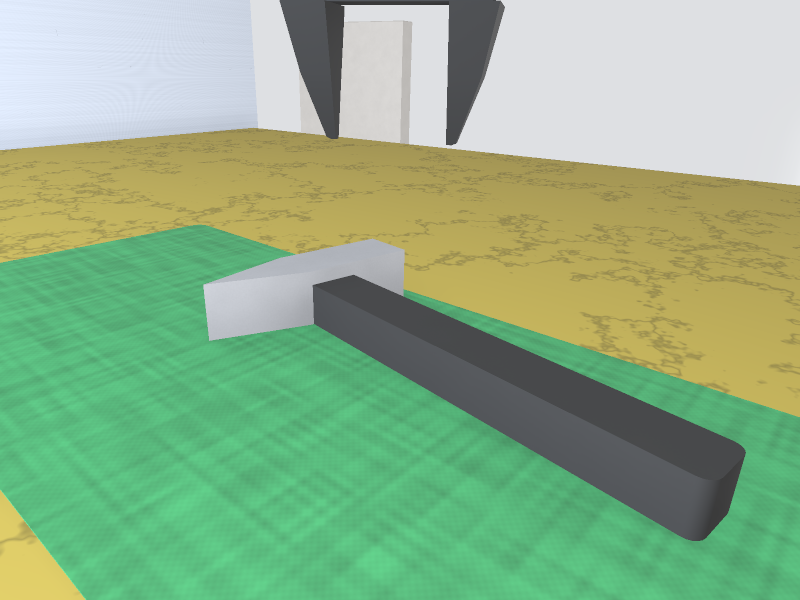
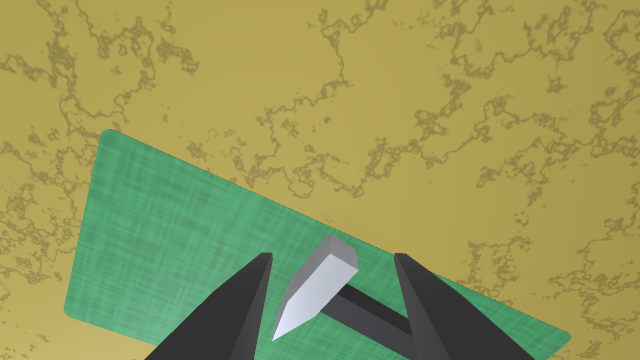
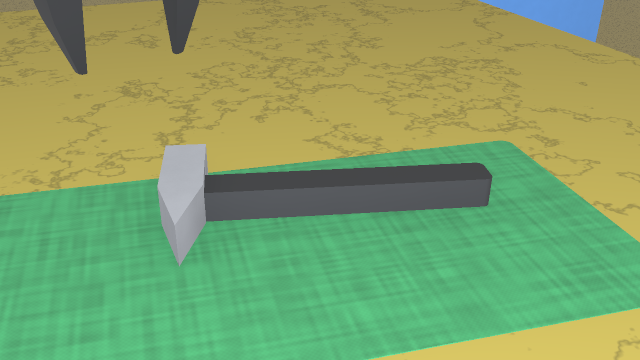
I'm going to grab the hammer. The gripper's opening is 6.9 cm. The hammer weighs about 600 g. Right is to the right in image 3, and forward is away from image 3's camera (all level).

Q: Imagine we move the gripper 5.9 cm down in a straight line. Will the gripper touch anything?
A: No
